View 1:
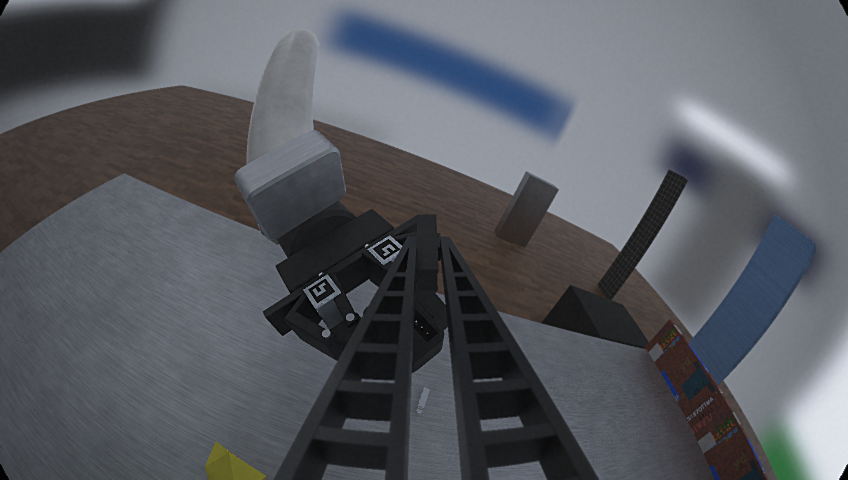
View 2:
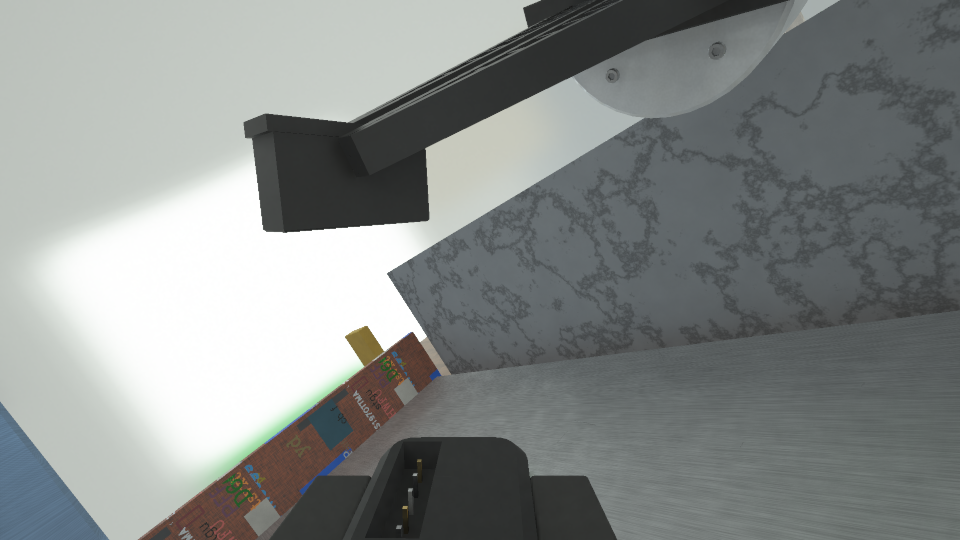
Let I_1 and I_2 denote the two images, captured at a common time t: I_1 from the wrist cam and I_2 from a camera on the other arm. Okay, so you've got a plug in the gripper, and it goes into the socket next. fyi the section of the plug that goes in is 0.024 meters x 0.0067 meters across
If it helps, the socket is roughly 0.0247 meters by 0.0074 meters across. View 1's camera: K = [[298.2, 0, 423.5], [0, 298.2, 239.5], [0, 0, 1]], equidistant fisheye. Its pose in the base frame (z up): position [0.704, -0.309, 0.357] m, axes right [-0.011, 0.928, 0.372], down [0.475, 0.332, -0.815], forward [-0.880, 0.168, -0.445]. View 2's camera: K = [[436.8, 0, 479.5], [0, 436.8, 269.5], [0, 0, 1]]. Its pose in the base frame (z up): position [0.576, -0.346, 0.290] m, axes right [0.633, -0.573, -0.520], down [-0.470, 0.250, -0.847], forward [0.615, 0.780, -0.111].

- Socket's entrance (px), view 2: [409, 481]

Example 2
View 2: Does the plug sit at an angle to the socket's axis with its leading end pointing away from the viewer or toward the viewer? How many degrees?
Away, 1°

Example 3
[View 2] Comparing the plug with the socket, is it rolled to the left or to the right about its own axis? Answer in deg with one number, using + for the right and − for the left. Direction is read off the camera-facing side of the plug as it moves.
-41

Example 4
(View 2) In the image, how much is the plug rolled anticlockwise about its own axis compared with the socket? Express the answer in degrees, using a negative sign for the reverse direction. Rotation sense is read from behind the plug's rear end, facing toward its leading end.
-41
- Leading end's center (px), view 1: [426, 264]
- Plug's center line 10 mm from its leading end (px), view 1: [426, 247]
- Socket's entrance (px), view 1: [416, 320]

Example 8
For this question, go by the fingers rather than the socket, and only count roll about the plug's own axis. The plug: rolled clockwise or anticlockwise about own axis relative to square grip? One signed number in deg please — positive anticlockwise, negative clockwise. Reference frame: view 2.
0
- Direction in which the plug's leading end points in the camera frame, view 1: [0.00, 0.67, 0.75]

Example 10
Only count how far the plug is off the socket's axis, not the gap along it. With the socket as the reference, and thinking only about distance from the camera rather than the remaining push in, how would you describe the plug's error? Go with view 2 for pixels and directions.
Further from the camera than the target

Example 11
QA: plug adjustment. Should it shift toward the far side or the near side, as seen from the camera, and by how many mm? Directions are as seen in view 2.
Near side, 1.7 mm
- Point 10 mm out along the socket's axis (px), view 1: [415, 311]
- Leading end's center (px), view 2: [354, 226]
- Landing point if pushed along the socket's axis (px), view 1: [426, 312]

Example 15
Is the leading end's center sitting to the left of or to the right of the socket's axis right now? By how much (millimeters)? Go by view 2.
Left, 6.3 mm

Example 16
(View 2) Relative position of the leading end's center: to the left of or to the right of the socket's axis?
Left
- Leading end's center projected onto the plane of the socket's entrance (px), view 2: [370, 481]
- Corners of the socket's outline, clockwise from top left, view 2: [403, 441], [441, 441], [419, 538], [364, 537]

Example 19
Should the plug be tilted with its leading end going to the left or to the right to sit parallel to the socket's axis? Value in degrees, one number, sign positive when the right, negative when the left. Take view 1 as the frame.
0

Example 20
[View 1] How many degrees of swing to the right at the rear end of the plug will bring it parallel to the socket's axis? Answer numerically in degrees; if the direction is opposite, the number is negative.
0
